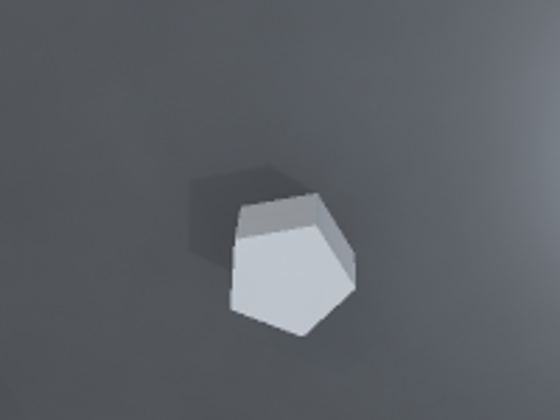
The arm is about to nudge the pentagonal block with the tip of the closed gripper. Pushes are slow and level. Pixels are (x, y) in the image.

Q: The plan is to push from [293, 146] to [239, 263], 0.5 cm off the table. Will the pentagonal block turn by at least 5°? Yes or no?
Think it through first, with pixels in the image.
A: In the image, it goes mostly down.
The center of mass is at [289, 263]. Projected to the push's height, it's at [290, 253].
The push's line passes left of the center of mass.
Pushing down, left of the center of mass, turns it counterclockwise.
Answer: Yes
